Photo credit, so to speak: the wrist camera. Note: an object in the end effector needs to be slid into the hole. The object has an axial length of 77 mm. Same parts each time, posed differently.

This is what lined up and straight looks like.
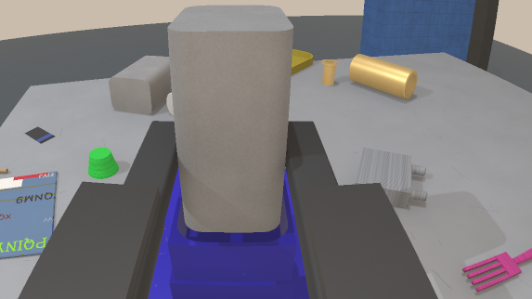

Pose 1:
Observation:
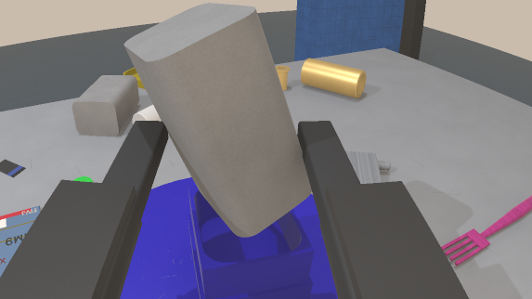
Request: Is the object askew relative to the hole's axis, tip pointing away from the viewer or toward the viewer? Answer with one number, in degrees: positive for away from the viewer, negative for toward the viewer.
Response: 5.3
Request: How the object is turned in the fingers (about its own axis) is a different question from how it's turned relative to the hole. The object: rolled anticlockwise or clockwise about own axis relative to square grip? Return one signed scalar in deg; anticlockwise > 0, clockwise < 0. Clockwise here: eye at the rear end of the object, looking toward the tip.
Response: 29.9
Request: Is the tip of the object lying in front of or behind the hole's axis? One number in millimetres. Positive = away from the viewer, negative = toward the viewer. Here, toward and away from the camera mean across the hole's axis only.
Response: -3.3
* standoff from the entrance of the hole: 20.5 mm

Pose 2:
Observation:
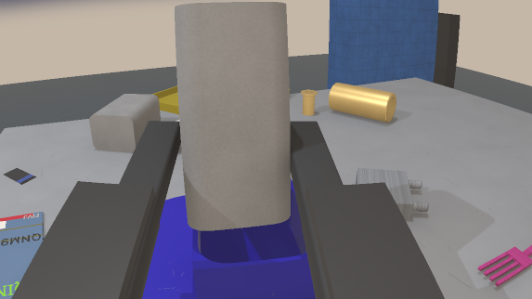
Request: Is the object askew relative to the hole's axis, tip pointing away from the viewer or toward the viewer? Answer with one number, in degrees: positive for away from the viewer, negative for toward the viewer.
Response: -9.6
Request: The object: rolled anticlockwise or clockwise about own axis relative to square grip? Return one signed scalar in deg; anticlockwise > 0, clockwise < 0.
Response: 8.9
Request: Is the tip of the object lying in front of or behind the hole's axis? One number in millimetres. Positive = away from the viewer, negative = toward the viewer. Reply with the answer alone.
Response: 2.0
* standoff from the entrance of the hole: 6.8 mm

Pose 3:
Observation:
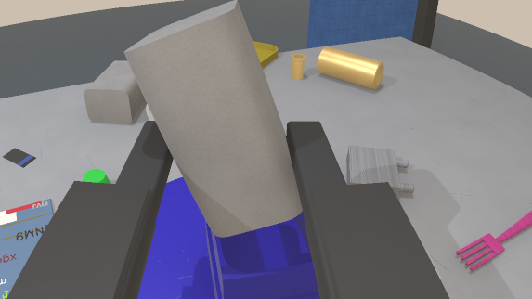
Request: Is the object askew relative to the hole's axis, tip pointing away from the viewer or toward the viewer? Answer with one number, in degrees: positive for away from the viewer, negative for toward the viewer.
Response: -5.2
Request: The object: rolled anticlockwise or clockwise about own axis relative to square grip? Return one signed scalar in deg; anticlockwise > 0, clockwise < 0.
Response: -1.3
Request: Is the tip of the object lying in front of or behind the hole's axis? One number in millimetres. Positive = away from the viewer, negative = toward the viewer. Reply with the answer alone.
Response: -1.4
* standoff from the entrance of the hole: 19.8 mm

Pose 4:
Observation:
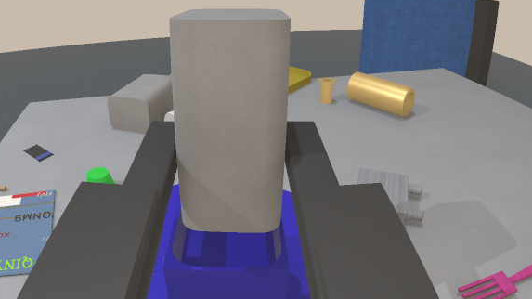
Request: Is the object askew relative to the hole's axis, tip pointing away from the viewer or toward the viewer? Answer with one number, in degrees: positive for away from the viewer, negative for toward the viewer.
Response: -3.3
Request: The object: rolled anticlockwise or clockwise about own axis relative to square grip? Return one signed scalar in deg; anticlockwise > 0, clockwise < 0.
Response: -1.9
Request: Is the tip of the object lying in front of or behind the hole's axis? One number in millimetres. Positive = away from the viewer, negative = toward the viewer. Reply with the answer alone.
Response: 1.4
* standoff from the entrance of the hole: 13.4 mm

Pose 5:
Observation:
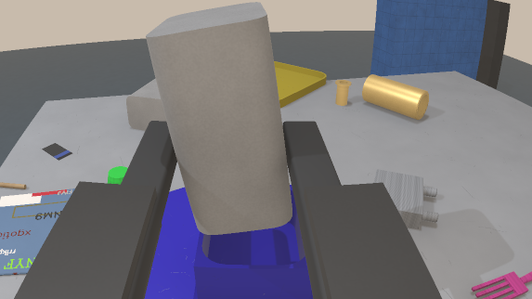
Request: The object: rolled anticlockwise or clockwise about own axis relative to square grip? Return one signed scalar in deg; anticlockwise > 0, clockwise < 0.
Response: 0.0
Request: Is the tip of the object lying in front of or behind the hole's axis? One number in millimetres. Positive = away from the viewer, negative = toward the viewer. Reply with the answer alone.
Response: -0.7
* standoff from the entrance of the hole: 16.4 mm

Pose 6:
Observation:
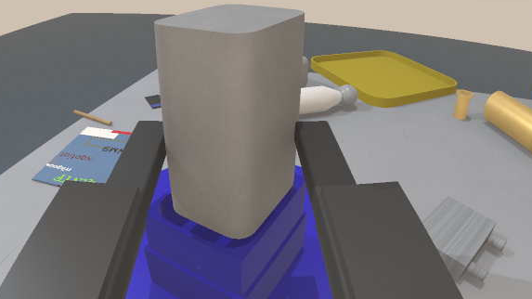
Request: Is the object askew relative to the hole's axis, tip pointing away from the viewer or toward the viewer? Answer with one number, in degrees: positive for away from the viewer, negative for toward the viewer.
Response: -0.2
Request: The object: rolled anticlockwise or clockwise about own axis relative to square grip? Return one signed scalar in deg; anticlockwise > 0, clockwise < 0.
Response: -31.8
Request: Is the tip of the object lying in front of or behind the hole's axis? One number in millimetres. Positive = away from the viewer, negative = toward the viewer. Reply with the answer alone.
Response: 0.9
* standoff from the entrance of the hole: 0.3 mm

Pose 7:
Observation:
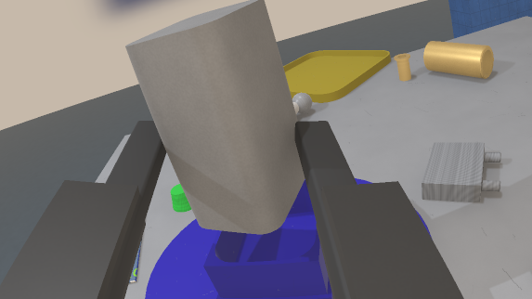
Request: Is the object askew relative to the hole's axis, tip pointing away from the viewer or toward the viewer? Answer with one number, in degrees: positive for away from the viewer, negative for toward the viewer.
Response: 0.0
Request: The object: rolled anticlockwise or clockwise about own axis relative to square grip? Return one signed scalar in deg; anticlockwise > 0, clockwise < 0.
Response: -26.1
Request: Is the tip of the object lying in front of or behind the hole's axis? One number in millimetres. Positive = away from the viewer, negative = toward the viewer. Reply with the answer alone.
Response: -3.7
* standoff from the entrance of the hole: 18.1 mm
